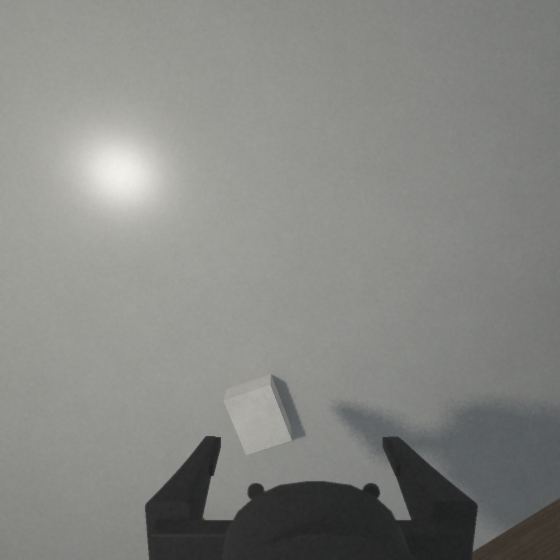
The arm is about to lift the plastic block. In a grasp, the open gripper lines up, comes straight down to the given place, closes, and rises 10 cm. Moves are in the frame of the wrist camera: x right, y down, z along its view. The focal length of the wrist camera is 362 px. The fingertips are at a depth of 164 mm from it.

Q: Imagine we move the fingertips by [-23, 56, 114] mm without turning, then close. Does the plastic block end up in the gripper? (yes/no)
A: no
